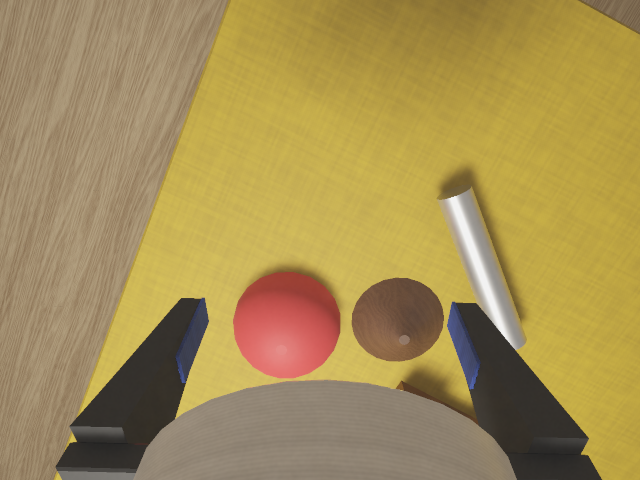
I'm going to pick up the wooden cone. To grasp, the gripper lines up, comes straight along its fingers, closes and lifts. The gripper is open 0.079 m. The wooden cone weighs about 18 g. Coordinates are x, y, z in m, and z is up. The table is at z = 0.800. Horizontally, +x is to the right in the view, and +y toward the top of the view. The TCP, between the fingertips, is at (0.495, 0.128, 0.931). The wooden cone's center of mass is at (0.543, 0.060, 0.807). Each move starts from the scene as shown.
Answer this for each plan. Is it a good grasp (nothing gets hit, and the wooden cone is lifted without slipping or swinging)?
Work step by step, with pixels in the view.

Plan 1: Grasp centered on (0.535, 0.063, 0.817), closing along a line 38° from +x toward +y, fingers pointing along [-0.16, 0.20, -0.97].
Open fingertips: (340, 363) and (441, 294)
Their height above the table: 0.017 m
Way in: clear.
The fingers overlap it by 0.011 m from their tips.
They meet a corner or a slope.
That's too steep for friction to hold.
Answer: No.

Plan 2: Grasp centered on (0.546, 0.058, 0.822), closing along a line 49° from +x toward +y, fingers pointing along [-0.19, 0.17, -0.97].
Open fingertips: (364, 381) and (453, 297)
Their height above the table: 0.022 m
Way in: clear.
The fingers overlap it by 0.004 m from their tips.
They meet a corner or a slope.
That's too steep for friction to hold.
Answer: No.
